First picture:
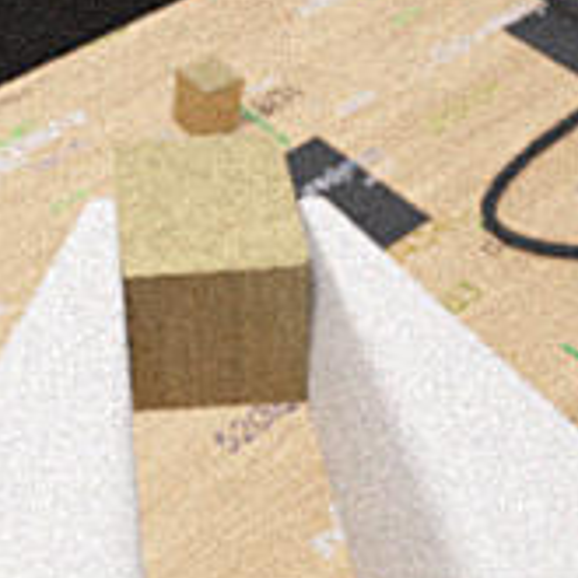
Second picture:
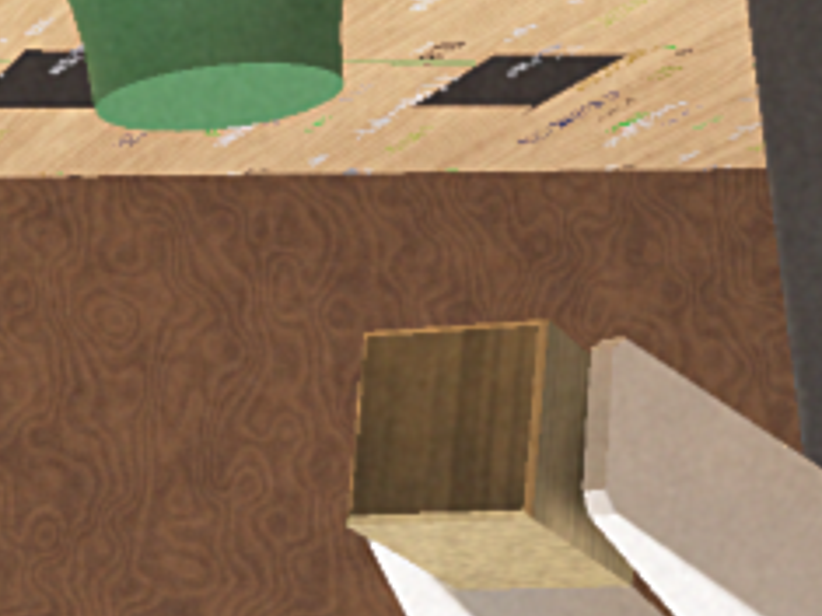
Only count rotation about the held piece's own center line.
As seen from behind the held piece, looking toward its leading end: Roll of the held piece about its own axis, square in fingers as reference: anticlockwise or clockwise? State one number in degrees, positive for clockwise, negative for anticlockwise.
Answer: -5

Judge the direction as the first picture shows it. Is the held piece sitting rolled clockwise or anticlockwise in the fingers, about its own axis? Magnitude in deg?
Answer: Anticlockwise, 5°

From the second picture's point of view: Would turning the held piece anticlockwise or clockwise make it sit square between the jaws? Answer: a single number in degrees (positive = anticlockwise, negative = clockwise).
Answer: 5
